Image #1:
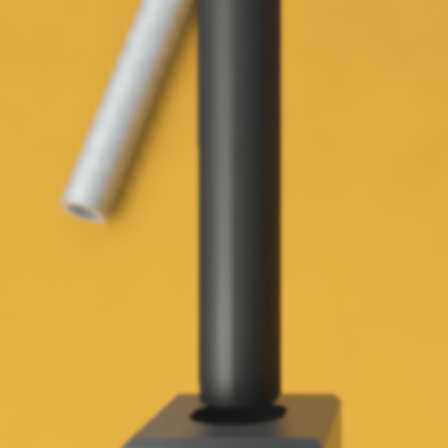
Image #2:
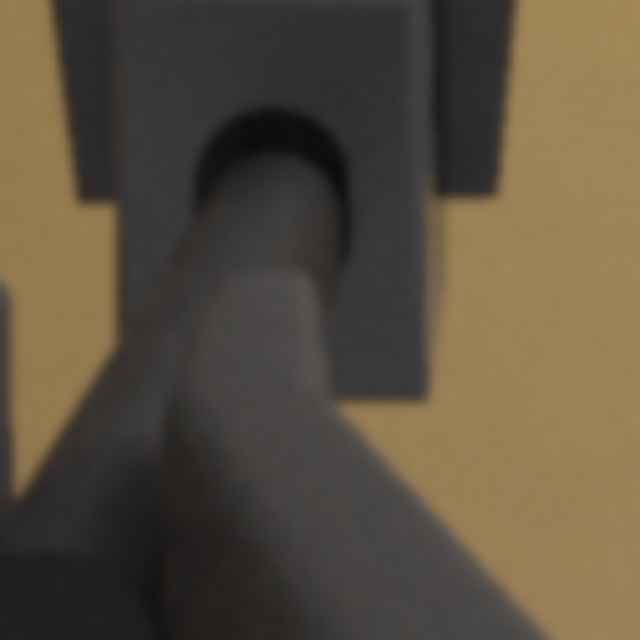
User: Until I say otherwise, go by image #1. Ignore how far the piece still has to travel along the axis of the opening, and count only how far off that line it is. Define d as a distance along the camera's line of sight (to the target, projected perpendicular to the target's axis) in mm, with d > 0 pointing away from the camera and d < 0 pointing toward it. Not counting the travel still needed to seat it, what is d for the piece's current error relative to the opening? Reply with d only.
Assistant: 2.0
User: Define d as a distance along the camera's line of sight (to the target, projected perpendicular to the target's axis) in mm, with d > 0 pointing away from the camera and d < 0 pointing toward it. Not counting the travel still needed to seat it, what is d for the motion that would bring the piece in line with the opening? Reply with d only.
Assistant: -2.0
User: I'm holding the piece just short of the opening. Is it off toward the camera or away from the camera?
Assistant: It's off away from the camera.
